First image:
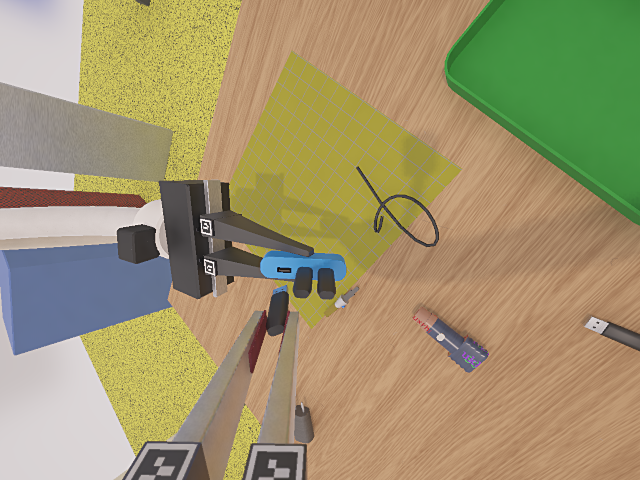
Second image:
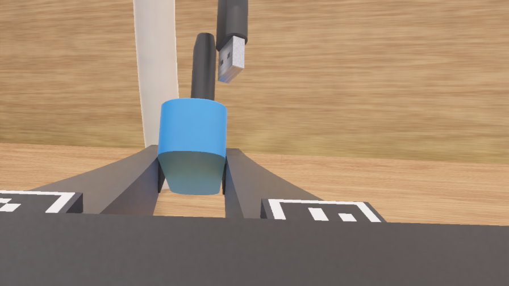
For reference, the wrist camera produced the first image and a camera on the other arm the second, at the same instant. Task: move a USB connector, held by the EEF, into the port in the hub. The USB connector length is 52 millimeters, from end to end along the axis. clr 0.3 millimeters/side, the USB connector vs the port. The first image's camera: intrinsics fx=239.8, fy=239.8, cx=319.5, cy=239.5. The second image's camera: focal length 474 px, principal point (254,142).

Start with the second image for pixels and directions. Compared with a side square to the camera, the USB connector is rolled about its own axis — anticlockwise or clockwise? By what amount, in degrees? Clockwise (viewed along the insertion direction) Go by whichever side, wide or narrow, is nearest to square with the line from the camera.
anticlockwise, 26°
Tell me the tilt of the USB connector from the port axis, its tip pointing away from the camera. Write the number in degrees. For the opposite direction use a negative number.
-6
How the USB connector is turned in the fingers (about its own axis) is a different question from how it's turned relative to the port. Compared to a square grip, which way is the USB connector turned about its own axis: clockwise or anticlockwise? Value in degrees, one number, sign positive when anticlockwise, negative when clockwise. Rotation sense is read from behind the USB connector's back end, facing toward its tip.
21
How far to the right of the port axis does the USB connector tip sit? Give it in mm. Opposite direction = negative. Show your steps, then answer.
Tip at (230,75), port at (200,120)
Gap along the axis ≈ 17.0 mm
Pushed straight in, it lands at (229,122)
Its miss has a component of 28.6 px to the right
Scale that way ≈ 3.01 px/mm
Offset = 28.6 / 3.01 = 9.5 mm
Answer: 9.5
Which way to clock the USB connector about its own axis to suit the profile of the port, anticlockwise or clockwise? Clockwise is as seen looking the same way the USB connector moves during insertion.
clockwise
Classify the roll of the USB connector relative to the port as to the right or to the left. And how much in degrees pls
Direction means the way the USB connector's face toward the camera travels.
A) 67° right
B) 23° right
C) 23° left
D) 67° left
B
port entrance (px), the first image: (284,270)
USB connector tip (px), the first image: (280,289)
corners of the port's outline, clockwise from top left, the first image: (277,267), (291,267), (291,273), (277,272)
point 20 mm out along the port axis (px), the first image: (280,280)
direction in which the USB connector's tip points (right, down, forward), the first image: [-0.10, -0.29, 0.95]
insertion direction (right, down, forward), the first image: [0.01, -0.29, 0.96]
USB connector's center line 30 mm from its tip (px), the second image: (232,3)
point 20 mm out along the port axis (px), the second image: (203,65)
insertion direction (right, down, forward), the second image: [-0.02, 0.96, -0.27]
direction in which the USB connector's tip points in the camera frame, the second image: [-0.01, 0.93, -0.37]
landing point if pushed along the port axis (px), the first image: (284,280)
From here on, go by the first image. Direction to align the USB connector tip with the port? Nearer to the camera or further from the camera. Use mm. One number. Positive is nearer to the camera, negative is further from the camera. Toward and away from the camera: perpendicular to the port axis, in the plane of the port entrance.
9.1
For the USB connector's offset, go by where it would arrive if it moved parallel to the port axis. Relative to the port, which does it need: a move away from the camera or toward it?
toward
